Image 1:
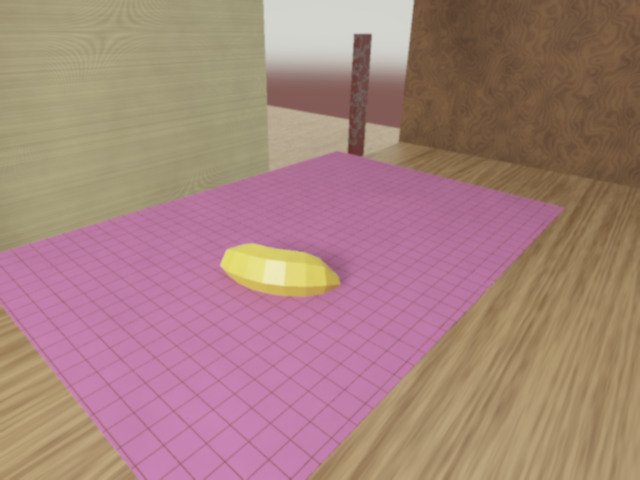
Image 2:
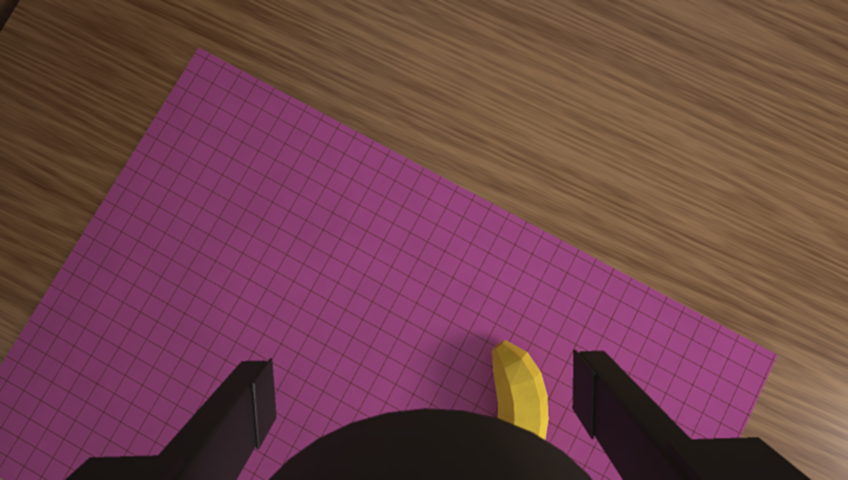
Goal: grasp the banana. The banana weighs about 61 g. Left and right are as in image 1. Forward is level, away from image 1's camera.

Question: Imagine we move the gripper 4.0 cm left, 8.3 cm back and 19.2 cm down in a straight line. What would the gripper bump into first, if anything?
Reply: Nothing
